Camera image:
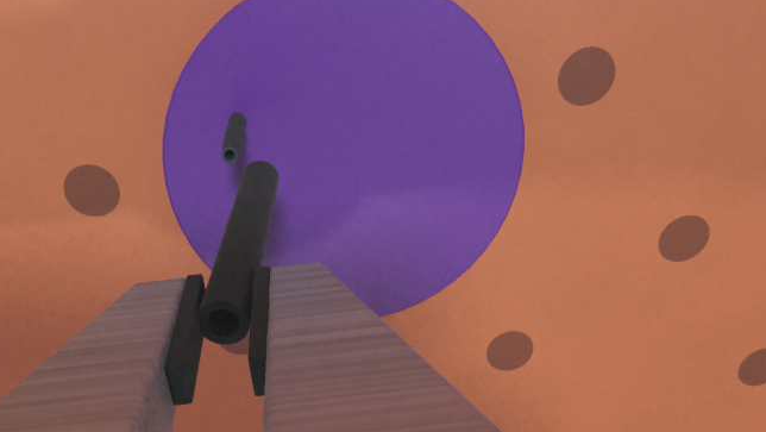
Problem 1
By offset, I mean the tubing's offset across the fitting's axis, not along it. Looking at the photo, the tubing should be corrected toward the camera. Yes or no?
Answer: Yes
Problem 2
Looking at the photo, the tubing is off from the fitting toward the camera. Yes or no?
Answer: No
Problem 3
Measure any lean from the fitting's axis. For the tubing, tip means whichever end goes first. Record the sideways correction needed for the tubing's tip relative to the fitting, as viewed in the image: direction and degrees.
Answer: Left, 4°
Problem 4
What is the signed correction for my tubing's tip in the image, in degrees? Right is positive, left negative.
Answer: -4°
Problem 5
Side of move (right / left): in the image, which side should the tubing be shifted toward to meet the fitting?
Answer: Left
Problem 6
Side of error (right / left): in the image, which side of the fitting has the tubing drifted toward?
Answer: Right
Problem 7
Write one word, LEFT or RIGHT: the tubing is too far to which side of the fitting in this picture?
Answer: RIGHT
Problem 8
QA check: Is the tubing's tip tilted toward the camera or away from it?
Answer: The tip is tilted 5° toward the camera.
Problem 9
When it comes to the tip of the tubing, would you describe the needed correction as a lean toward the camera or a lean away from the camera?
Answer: Away
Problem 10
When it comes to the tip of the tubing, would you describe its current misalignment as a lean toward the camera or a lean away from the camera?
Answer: Toward
